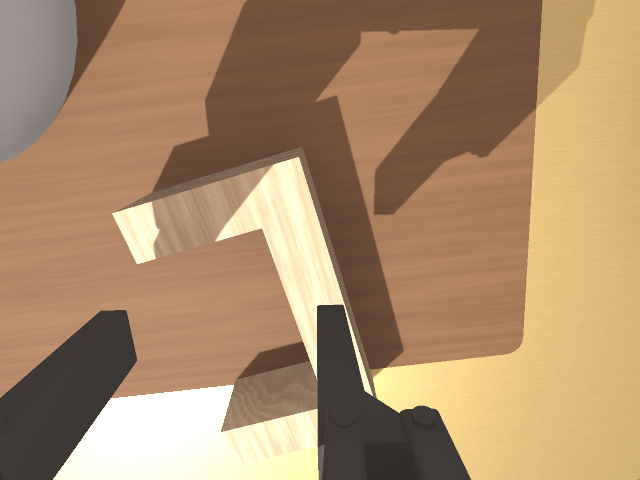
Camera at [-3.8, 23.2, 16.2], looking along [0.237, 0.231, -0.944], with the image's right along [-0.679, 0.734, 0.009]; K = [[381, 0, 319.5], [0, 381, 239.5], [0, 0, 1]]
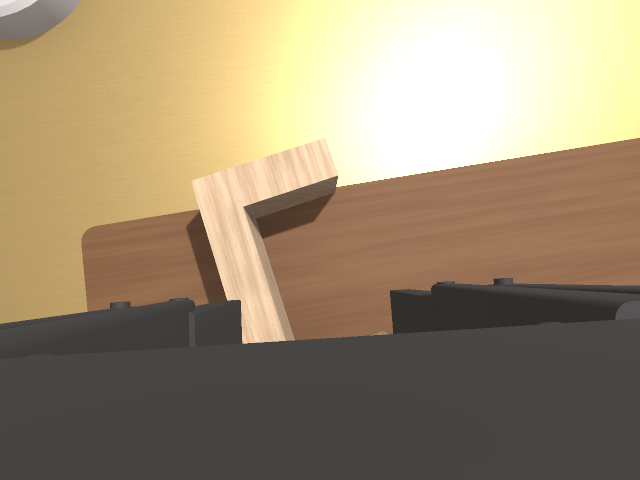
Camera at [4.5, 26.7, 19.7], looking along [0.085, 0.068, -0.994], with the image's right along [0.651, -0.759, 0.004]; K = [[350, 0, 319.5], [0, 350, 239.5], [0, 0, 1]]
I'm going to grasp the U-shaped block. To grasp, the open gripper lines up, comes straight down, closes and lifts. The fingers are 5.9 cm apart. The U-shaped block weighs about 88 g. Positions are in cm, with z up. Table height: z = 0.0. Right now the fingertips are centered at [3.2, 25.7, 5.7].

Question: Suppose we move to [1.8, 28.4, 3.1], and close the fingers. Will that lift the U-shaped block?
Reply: Yes.

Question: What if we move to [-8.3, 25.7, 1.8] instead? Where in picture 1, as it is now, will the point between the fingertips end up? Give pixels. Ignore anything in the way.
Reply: [459, 55]

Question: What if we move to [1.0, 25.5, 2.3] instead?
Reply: [276, 243]

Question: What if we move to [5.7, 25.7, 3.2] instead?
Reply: [201, 336]

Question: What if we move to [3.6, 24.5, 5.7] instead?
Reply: [187, 318]

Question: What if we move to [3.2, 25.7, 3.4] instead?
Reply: [238, 299]

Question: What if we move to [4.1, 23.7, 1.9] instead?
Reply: [194, 266]

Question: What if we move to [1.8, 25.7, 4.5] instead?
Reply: [259, 286]
